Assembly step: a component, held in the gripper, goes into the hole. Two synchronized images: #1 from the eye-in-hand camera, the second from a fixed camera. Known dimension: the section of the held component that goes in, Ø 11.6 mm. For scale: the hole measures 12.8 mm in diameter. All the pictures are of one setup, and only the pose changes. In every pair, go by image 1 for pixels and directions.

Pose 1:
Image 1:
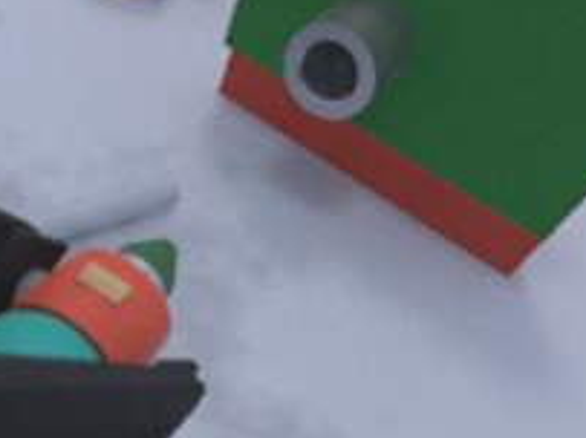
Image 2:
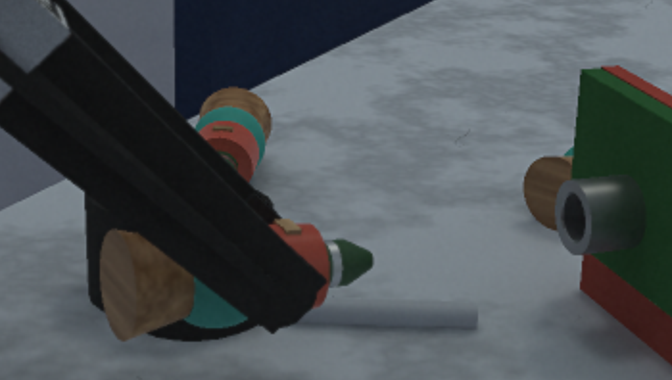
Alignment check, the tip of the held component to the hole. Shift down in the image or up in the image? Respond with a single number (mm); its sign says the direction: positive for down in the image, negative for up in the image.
-5.3
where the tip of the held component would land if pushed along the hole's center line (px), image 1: (340, 95)

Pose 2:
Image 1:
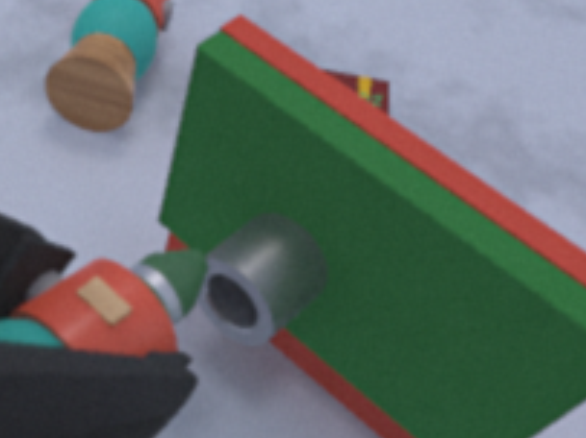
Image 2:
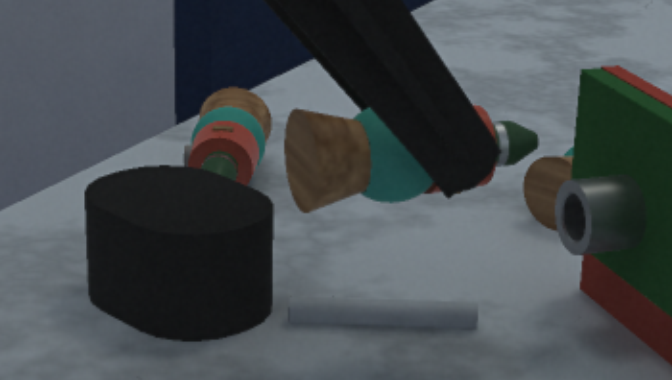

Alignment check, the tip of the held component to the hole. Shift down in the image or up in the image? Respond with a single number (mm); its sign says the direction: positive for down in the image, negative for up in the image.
9.5

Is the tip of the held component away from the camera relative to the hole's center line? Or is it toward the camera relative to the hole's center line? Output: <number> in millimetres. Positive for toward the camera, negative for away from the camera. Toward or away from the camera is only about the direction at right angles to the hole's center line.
19.9
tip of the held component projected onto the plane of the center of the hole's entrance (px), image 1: (245, 223)

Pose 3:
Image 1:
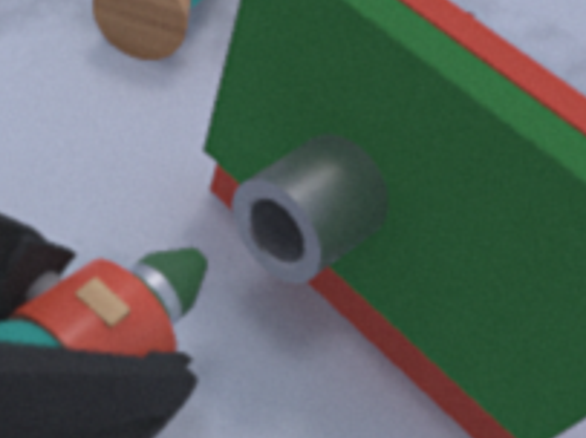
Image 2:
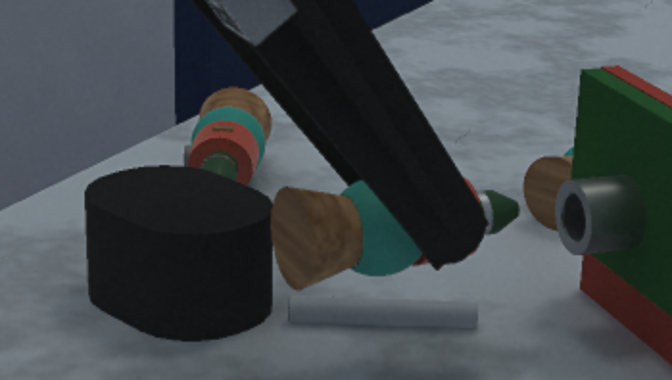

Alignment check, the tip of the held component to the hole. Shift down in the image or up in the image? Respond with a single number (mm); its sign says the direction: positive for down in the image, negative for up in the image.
3.7

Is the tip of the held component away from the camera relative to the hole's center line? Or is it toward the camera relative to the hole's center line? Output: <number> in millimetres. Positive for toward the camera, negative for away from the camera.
2.2
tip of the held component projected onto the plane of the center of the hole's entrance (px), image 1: (268, 211)

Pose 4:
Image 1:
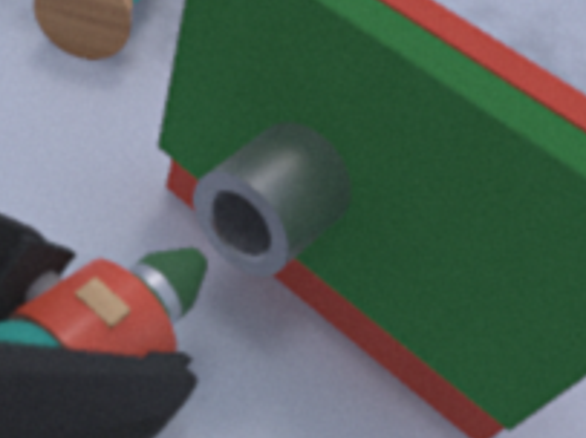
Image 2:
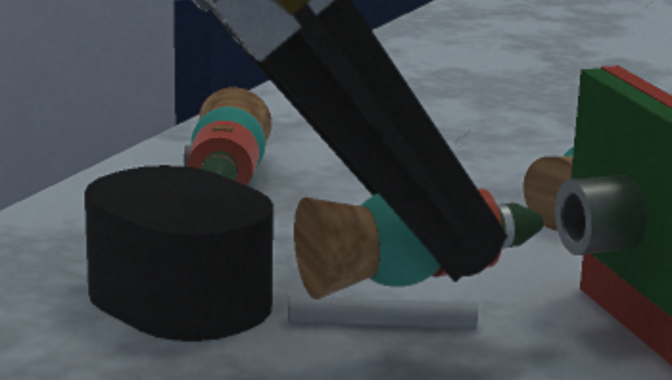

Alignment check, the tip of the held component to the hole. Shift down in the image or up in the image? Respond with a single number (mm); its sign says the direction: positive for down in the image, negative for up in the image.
0.0

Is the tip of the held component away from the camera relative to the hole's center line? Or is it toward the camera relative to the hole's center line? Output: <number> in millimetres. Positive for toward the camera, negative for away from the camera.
0.0
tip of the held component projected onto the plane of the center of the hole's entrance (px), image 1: (238, 226)
